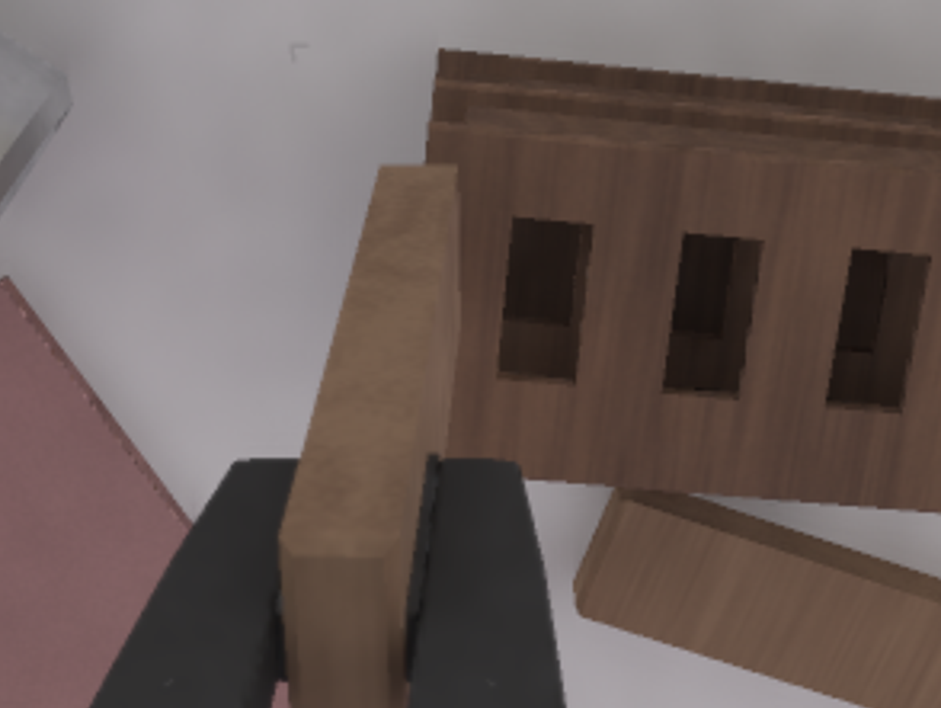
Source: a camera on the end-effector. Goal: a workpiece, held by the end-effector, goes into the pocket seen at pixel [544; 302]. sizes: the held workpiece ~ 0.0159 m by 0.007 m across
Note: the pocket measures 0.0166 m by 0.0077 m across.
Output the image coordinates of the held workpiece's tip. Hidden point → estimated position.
(421, 244)
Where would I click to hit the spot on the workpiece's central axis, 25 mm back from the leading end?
(400, 357)
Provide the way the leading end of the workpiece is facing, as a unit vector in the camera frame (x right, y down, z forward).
[-0.01, -0.40, 0.92]
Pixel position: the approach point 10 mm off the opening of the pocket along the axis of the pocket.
(546, 343)
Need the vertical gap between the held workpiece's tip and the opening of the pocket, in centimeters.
0.34
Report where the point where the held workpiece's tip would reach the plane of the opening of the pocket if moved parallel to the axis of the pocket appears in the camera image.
(423, 231)
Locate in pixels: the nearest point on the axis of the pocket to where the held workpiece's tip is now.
(545, 316)
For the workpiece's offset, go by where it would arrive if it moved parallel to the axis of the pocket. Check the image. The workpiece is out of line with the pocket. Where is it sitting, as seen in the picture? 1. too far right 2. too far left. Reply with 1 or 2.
2
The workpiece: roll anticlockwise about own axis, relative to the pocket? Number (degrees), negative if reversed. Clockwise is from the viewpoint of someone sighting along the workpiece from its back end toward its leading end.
6
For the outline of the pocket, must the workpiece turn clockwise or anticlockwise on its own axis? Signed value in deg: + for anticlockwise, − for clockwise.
-6
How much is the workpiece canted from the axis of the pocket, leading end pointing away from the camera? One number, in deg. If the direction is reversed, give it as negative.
-2
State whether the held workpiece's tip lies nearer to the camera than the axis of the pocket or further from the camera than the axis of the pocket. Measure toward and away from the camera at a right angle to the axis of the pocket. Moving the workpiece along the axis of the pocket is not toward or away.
nearer
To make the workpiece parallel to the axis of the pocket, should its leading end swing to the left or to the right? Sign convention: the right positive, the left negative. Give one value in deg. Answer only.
-2
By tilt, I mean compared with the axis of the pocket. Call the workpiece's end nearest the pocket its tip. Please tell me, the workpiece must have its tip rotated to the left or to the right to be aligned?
To the left.
